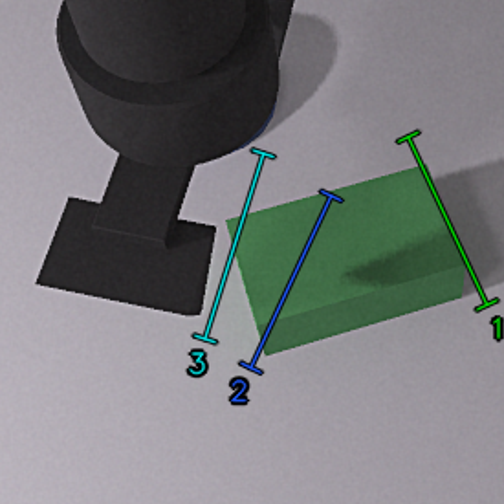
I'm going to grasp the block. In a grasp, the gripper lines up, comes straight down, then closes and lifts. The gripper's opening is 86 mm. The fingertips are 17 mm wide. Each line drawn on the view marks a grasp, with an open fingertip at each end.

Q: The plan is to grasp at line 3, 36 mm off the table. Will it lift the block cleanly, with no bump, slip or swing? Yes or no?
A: No
